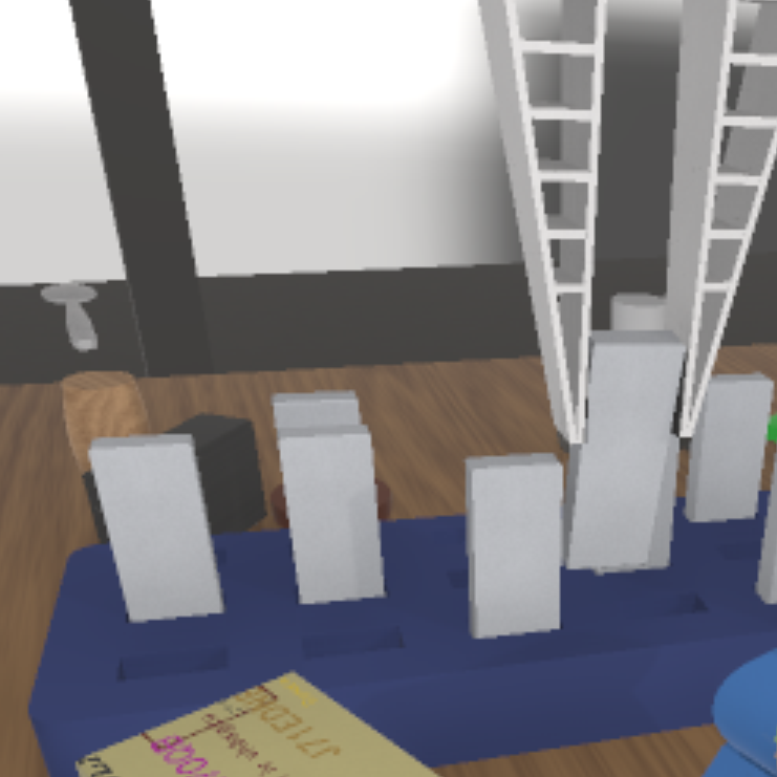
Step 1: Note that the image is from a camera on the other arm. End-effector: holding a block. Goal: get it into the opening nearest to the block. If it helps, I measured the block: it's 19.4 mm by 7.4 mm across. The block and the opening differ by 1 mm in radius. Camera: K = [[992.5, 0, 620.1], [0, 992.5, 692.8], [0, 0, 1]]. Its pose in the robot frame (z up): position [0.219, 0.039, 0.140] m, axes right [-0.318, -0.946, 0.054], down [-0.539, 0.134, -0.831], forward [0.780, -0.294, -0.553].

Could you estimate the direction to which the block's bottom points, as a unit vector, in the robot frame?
[0.17, 0.02, -0.99]
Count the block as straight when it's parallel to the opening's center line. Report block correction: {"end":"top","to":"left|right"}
{"end":"top","to":"left"}
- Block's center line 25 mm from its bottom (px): (616, 465)
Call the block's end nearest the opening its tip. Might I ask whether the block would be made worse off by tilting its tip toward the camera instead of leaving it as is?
No
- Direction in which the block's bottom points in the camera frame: [-0.13, 0.73, 0.67]
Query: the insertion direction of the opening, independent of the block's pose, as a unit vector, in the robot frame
[0.00, 0.00, -1.00]
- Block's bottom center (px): (602, 559)
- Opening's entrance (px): (662, 606)
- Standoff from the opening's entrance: 12 mm
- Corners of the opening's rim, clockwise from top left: (614, 602), (695, 593), (710, 610), (627, 620)
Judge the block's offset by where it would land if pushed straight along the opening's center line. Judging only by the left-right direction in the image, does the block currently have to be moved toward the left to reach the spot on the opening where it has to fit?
No
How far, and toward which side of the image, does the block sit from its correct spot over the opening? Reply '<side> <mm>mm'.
left 15mm
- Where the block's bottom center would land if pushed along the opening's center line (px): (600, 605)
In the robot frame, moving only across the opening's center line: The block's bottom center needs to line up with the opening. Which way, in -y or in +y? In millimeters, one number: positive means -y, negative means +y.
15
